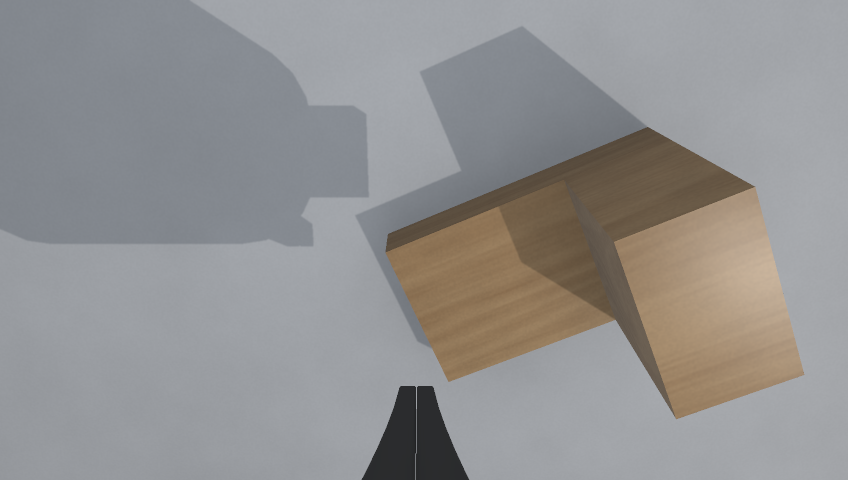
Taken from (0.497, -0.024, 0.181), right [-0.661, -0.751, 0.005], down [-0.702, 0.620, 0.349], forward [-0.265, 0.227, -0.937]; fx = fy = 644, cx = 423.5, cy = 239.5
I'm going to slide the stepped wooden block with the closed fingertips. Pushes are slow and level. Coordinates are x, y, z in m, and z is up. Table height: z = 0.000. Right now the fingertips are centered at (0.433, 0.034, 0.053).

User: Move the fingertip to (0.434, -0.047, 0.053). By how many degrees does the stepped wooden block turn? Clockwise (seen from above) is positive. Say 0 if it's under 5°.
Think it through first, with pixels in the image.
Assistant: The push goes from (416, 397) to (710, 167).
In the image, it goes mostly right.
The center of mass is at (604, 262). Projected to the push's height, it's at (640, 313).
The push's line passes above the center of mass.
Pushing right, above the center of mass, turns it clockwise.
Answer: 37
